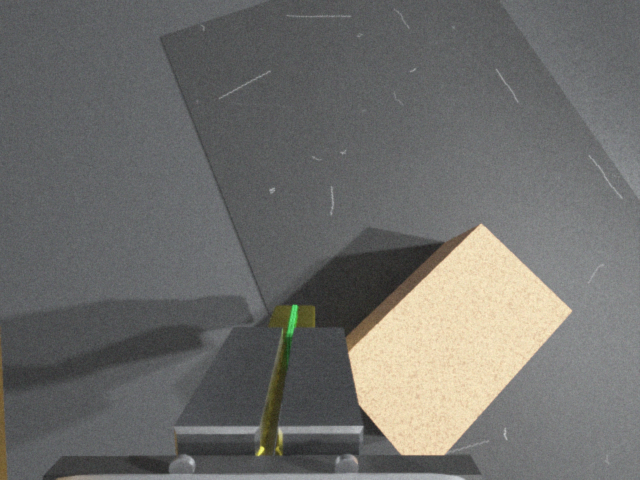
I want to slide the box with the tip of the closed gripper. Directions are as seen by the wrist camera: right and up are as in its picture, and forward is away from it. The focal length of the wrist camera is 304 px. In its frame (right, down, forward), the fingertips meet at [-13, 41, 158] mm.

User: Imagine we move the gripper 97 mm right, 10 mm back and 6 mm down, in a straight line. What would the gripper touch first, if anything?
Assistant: The box

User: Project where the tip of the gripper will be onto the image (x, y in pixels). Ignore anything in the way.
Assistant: [493, 337]

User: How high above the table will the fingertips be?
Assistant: 41 mm
